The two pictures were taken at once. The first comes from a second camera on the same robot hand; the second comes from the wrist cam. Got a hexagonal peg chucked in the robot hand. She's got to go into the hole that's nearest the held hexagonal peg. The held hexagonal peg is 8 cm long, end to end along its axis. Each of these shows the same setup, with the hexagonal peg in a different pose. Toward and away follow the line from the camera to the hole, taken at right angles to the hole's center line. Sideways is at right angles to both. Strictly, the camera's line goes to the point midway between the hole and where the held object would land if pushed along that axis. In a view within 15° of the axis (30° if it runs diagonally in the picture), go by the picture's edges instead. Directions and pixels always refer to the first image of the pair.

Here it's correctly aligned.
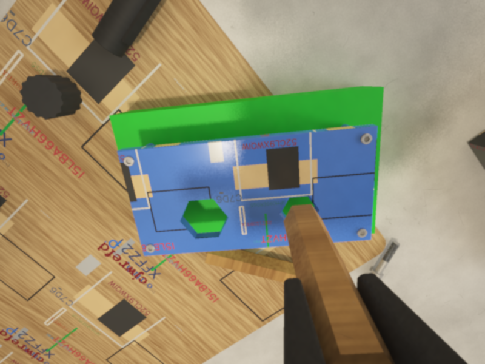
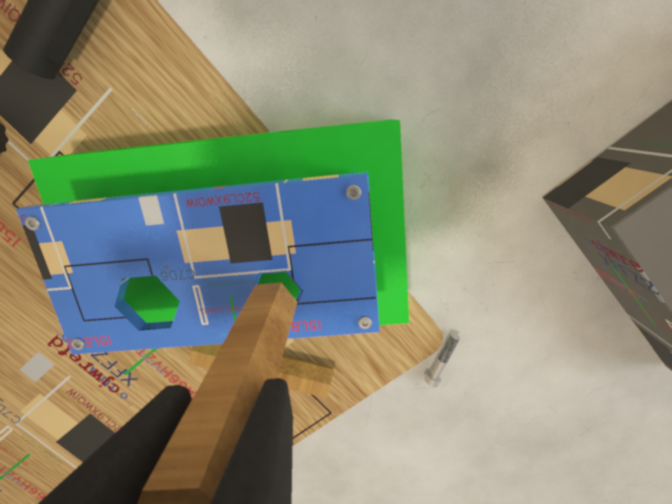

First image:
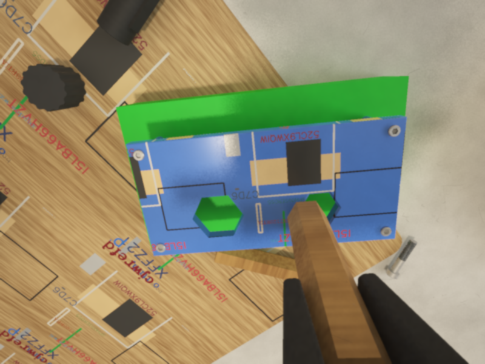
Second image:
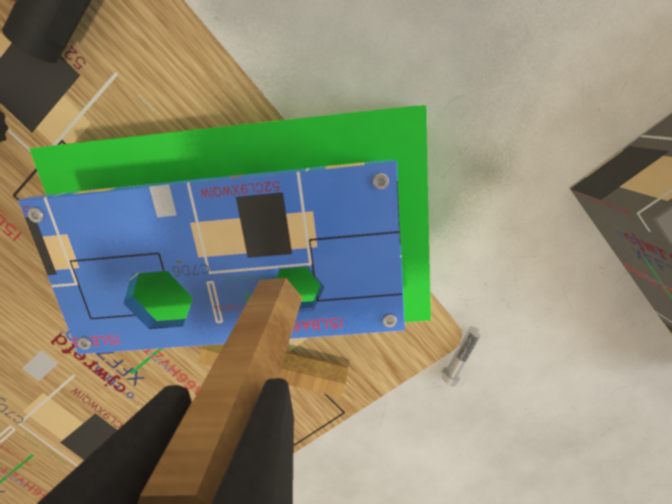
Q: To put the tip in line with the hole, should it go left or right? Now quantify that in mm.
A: 7.4 mm right

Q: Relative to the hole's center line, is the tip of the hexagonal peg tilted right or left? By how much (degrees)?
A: 2 deg right

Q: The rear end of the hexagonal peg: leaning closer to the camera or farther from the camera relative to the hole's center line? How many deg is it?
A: 1 deg farther

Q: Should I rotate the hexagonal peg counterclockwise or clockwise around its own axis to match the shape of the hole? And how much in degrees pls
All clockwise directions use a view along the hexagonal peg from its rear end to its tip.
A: 0 deg

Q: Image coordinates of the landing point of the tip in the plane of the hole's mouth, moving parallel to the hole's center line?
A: [305, 214]
